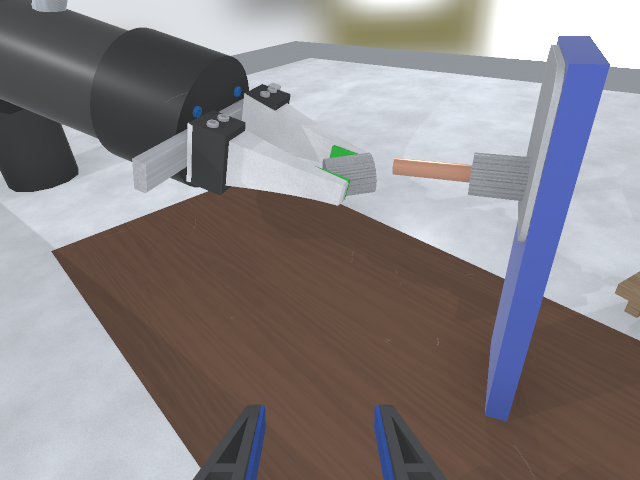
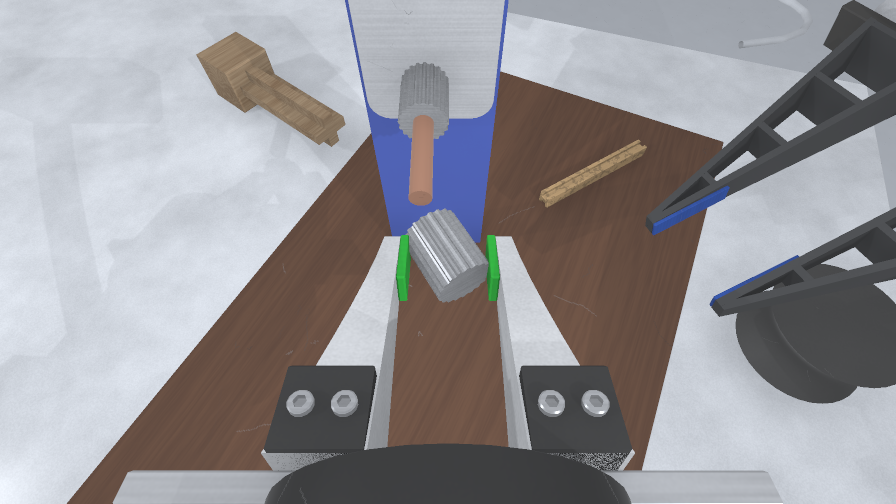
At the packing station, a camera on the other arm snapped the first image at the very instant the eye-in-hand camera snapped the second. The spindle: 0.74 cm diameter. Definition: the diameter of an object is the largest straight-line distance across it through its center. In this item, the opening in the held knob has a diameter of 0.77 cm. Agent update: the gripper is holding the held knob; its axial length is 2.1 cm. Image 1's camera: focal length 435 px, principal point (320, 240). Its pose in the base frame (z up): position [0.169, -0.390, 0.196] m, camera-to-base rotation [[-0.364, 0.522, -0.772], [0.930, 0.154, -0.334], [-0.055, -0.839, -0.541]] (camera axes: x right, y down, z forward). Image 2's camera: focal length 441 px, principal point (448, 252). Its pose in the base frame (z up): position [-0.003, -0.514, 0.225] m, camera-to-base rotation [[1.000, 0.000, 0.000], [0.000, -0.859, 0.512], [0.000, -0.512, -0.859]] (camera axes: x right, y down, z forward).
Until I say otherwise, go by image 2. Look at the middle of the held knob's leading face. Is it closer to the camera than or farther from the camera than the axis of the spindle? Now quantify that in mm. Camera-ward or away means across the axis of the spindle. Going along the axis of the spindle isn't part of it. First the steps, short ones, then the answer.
Image 2: leading end at (429, 229), spindle at (420, 198)
Image 1: leading end at (371, 172), spindle at (394, 166)
Let g be the gap along the axis, d the offset away from image 2's camera, and s the offset to the right in image 2
s ≈ 3.1 mm
In image 2 it looks 9.2 mm out along the axis: 0.79 g + 0.61 d - 0.01 s = 9.2
In image 1 it looks 3.7 mm across the axis (down is positive): 0.89 d + 0.46 s = 3.7
Solving: g = 9.7 mm, d = 2.6 mm
So: Farther, 2.6 mm
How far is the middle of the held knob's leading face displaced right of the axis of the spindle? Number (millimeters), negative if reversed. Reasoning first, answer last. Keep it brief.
Leading end at (429, 229), spindle at (420, 198)
Gap along the axis ≈ 9.7 mm
Pushed straight on, it lands at (430, 203)
Its miss has a component of 9.8 px right
Scale that way ≈ 3.19 px/mm
Offset = 9.8 / 3.19 = 3.1 mm
So: 3.1
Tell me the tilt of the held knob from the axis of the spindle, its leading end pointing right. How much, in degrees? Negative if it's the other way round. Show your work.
Leading end at (429, 229)
20 mm back along its center line: (463, 280)
If it were straight, that would be at (427, 288)
The difference has a component of 35.7 px right
At about 3.51 px/mm, that's 35.7 / 3.51 = 10.2 mm
Its back end leans asin(10.2 / 20) = 31° that way, so its leading end points left
So: -31
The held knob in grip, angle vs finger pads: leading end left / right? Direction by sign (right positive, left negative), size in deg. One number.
-31
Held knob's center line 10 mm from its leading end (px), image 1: (350, 175)
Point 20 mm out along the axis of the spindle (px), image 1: (351, 162)
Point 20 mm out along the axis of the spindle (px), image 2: (418, 253)
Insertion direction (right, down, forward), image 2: [0.00, -0.86, 0.51]
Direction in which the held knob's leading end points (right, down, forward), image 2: [-0.51, -0.75, 0.42]
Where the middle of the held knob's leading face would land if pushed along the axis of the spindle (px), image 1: (392, 174)
